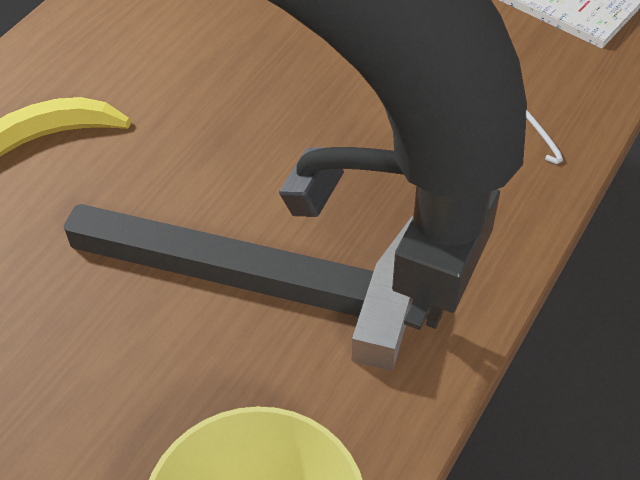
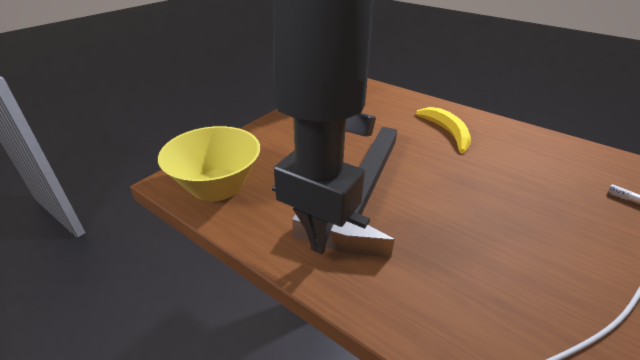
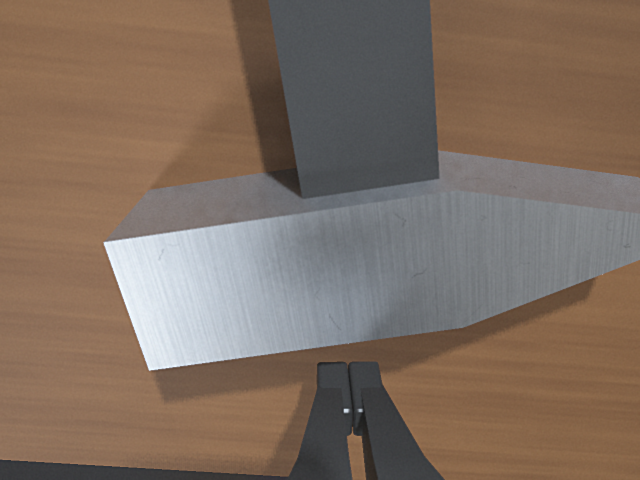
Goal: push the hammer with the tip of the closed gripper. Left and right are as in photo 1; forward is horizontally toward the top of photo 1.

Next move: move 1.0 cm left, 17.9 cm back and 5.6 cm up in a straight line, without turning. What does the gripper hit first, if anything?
Nothing
